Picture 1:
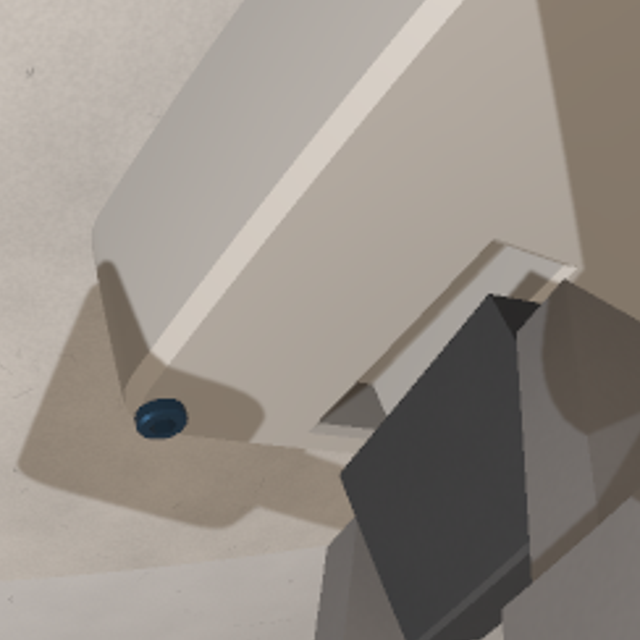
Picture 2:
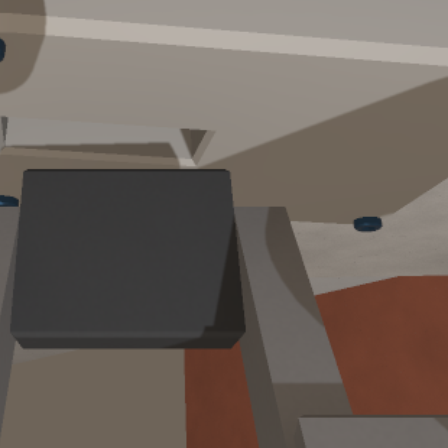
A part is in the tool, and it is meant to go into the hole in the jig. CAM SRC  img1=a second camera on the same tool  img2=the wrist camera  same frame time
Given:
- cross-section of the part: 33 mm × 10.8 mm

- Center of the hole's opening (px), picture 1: [439, 353]
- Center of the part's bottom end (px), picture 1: [441, 391]
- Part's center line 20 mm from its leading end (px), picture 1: [511, 533]
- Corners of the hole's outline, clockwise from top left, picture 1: [494, 246], [567, 271], [396, 437], [317, 428]
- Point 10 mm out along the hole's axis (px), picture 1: [469, 413]
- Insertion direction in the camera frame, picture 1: [-0.40, -0.69, 0.61]
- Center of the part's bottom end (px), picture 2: [126, 180]
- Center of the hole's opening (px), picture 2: [102, 143]
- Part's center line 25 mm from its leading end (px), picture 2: [127, 340]
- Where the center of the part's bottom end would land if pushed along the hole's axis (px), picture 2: [127, 124]
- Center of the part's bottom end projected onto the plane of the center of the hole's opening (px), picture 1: [409, 324]

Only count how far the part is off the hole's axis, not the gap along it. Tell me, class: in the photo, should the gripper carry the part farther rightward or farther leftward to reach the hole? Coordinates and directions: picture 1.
It should carry it farther rightward.

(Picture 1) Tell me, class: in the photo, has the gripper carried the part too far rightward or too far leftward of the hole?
It has carried it too far leftward.

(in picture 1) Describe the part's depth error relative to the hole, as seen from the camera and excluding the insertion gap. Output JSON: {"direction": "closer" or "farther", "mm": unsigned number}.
{"direction": "closer", "mm": 9.4}

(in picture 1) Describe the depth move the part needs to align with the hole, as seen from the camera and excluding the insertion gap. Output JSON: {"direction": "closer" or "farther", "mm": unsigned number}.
{"direction": "farther", "mm": 9.4}

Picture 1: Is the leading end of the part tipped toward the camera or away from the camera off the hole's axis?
Away

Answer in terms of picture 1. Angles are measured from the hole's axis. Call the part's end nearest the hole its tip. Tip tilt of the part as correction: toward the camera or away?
As correction, the tip should be tilted 2° toward the camera.

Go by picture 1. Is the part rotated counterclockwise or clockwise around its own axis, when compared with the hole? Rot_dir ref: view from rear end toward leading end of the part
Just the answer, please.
Counterclockwise

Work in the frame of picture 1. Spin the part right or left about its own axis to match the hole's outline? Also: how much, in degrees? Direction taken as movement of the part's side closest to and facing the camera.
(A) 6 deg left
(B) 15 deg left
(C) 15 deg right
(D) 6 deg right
D

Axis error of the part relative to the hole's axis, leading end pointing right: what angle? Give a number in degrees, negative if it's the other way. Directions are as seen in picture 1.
0

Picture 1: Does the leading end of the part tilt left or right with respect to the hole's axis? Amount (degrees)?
0 deg

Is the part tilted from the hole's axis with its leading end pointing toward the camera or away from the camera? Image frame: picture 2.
Away

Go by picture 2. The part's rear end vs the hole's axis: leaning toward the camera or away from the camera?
Toward

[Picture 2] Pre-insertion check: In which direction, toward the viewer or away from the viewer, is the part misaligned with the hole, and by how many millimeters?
Toward the viewer, 8.5 mm
